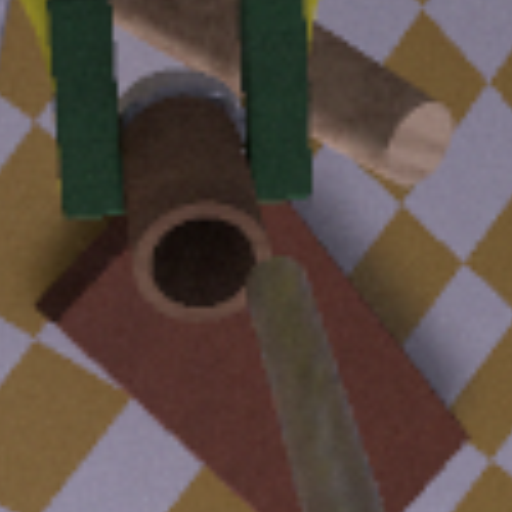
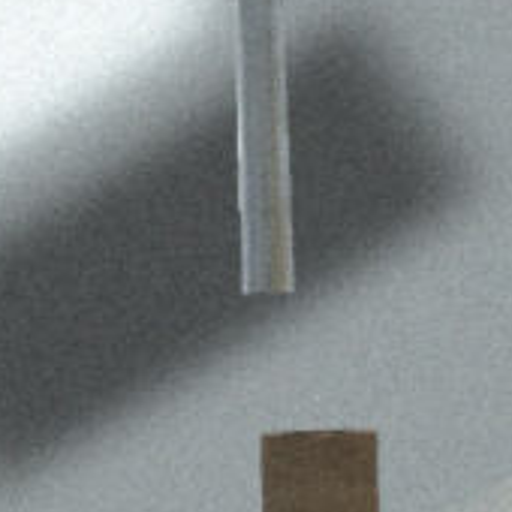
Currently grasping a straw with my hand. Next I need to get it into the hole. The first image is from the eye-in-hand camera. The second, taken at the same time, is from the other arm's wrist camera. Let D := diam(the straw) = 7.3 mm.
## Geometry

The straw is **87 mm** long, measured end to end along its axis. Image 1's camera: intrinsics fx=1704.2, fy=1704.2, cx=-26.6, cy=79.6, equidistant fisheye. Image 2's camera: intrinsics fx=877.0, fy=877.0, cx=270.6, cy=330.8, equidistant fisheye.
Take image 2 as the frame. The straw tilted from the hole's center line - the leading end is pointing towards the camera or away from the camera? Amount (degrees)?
away, 4.4 deg
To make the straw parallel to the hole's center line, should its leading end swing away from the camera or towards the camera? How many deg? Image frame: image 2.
towards, 4.4 deg
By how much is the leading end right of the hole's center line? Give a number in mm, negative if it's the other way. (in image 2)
-6.8
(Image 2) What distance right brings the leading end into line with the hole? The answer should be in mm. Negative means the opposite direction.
+6.8
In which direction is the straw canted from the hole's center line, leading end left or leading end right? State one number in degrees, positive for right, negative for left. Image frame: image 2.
+0.1
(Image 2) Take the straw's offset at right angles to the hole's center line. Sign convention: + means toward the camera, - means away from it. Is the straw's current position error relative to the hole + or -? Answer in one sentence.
The error is +.
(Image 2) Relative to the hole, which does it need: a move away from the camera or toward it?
away
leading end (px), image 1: (276, 284)
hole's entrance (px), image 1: (202, 263)
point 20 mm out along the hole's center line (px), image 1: (219, 351)
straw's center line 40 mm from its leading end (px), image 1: (333, 479)
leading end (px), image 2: (268, 292)
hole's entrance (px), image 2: (318, 432)
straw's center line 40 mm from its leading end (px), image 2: (259, 25)
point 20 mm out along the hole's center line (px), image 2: (314, 301)
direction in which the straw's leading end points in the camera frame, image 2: [0.03, 1.00, 0.00]
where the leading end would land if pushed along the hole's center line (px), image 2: (272, 436)
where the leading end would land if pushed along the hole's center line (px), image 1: (253, 198)
